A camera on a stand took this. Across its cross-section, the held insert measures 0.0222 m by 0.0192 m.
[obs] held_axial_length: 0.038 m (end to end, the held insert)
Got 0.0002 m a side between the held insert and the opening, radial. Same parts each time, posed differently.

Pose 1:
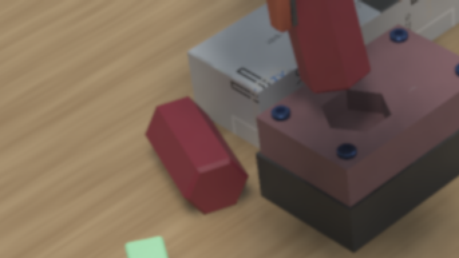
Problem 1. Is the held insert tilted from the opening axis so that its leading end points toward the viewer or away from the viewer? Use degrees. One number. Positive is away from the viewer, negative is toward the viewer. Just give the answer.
-11

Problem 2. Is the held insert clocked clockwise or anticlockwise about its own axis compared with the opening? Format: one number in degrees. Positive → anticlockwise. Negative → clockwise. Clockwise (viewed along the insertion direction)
7

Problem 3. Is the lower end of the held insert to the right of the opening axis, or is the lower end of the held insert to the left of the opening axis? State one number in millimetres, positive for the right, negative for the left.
-5.1

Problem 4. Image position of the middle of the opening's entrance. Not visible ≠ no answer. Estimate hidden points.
x=356, y=110

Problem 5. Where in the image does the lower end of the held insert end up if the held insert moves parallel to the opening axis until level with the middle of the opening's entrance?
x=339, y=108

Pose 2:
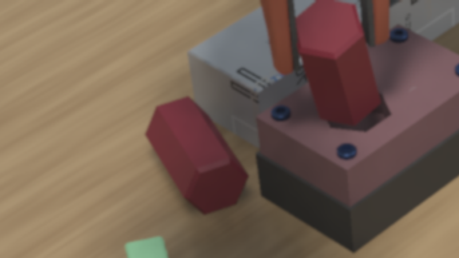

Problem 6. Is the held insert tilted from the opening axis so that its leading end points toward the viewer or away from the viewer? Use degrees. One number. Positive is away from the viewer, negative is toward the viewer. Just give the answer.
20

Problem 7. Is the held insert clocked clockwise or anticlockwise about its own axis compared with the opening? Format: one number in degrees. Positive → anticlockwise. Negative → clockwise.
-5

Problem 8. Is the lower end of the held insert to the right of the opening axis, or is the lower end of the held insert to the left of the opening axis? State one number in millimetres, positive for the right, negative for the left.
-2.4

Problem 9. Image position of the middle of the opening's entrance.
x=356, y=110

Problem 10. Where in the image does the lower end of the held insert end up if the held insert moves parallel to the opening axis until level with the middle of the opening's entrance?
x=348, y=109
